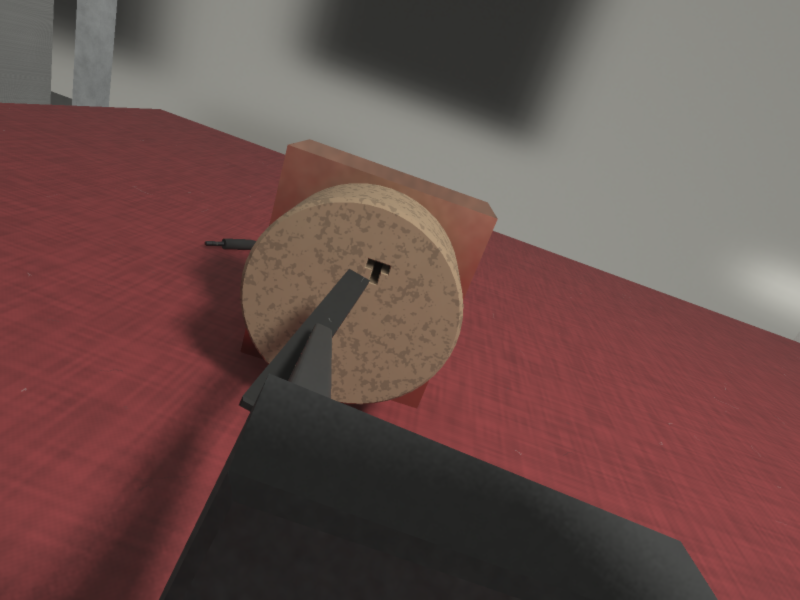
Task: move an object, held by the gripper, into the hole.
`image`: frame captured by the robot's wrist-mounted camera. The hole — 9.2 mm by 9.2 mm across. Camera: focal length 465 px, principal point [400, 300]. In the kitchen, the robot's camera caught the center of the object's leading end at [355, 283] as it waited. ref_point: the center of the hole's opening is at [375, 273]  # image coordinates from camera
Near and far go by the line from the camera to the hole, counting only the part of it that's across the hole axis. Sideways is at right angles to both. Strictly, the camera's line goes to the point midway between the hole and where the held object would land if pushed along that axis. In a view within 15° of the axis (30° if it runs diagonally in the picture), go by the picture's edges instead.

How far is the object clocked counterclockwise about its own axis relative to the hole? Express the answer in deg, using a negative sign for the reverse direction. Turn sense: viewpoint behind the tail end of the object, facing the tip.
-9.3

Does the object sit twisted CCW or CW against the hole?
It sits twisted 9.3° CW.

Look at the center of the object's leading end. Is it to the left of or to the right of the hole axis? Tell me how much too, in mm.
6 mm left

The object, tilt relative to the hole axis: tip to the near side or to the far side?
Near side

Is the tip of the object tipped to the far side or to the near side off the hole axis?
Near side

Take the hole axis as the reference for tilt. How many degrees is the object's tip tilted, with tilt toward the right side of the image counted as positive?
6.2°
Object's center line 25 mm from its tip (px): [332, 313]
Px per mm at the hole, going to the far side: 2.4
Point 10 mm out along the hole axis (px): [372, 281]
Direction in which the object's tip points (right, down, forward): [0.19, -0.41, 0.89]
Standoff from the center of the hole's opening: 15 mm
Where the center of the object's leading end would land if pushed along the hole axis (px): [361, 269]
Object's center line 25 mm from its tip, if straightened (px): [342, 311]
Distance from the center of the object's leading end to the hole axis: 6 mm
